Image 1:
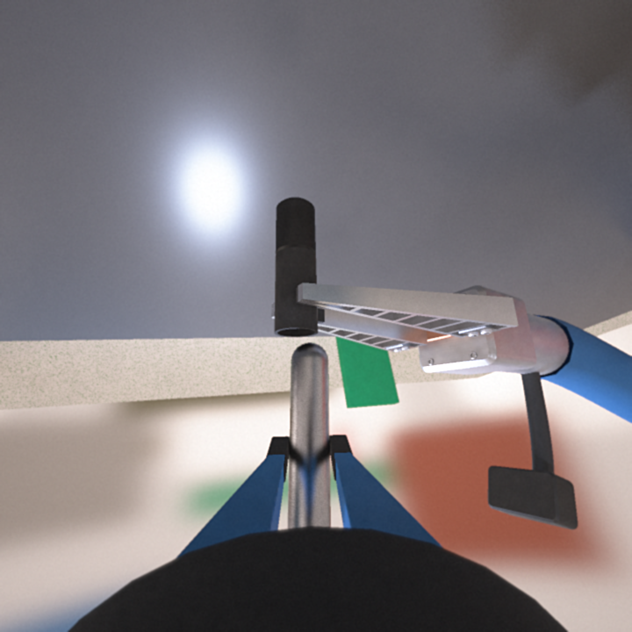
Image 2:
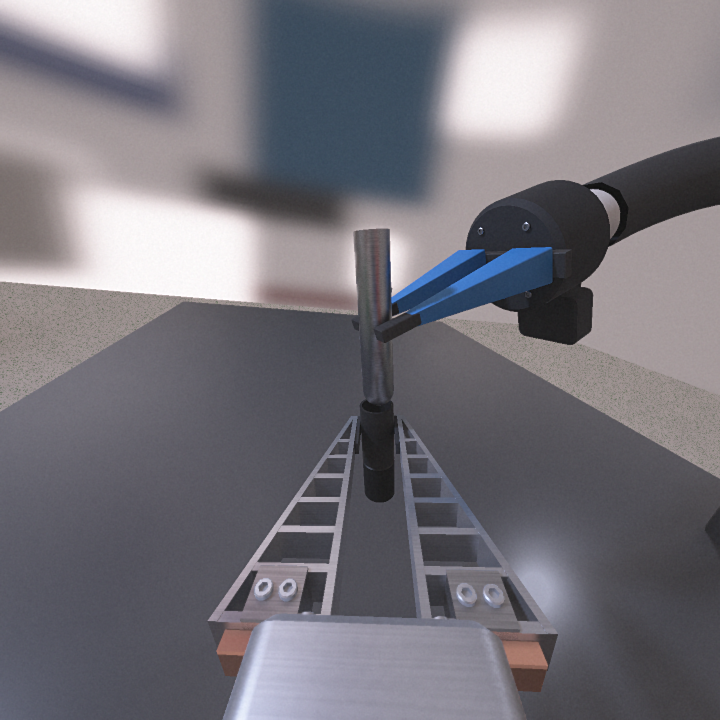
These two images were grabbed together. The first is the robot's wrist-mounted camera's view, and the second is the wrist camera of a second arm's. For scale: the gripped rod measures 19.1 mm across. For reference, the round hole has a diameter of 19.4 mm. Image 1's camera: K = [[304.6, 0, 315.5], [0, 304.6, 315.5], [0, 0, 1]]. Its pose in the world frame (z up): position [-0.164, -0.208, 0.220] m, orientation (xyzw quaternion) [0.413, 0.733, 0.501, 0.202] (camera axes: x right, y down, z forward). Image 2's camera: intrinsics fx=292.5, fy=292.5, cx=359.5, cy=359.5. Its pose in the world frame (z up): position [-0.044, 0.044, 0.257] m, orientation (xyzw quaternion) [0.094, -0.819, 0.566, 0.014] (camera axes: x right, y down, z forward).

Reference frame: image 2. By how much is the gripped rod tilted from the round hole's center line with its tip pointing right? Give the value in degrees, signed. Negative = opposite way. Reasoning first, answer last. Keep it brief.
Tip at (378,403)
50 mm back along its center line: (375,325)
If it were straight, that would be at (376,325)
The difference has a component of 0.9 px left
At about 1.75 px/mm, that's 0.9 / 1.75 = 0.5 mm
Its rear end leans asin(0.5 / 50) = 1° that way, so its tip points right
Final answer: 1

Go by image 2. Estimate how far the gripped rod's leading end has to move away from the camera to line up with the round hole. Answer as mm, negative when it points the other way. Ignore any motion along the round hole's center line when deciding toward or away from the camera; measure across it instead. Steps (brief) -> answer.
Image 2: tip at (378,403), round hole at (376,404)
Image 1: tip at (309,343), round hole at (296,332)
Let g be the gap along the axis, d the offset away from image 2's camera, and s the offset to the right in image 2
s ≈ 1.6 mm
In image 2 it looks 0.9 mm out along the axis: 0.87 g + 0.49 d = 0.9
In image 1 it looks 6.9 mm across the axis (right is positive): -0.89 d + 0.45 s = 6.9
Solving: g = 4.9 mm, d = -6.9 mm
Final answer: 6.9

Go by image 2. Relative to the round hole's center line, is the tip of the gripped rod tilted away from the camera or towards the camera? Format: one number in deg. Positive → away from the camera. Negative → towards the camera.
-1

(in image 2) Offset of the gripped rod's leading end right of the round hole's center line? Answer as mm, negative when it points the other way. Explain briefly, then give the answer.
Tip at (378,403), round hole at (376,404)
Gap along the axis ≈ 5.0 mm
Pushed straight in, it lands at (379,410)
Its miss has a component of 2.4 px right
Scale that way ≈ 1.55 px/mm
Offset = 2.4 / 1.55 = 1.5 mm
Final answer: 1.5
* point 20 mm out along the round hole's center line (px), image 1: (296,372)
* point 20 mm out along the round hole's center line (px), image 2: (375,377)
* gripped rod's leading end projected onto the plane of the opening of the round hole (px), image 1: (309,333)

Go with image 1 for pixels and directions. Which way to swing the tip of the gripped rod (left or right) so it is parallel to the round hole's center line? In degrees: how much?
left, 1°
